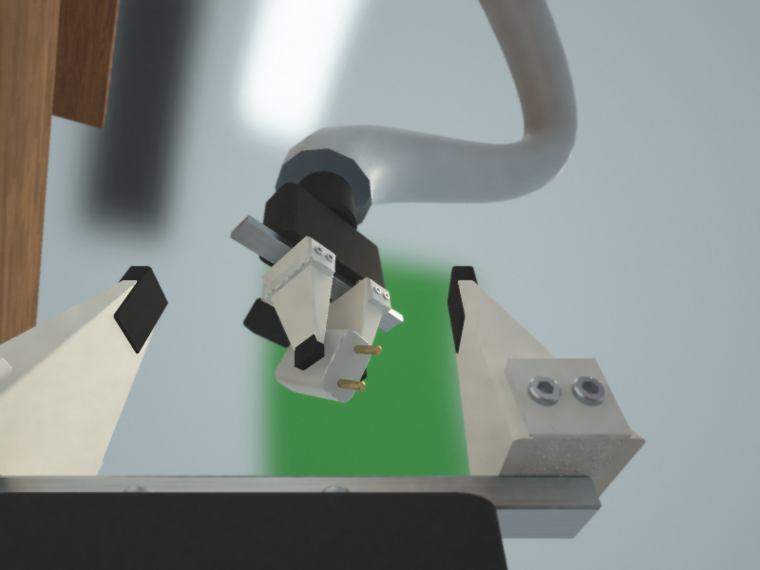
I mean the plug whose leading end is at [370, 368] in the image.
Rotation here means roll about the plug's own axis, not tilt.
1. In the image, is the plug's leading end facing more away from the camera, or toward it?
Toward

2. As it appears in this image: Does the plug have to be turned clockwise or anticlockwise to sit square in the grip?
Anticlockwise
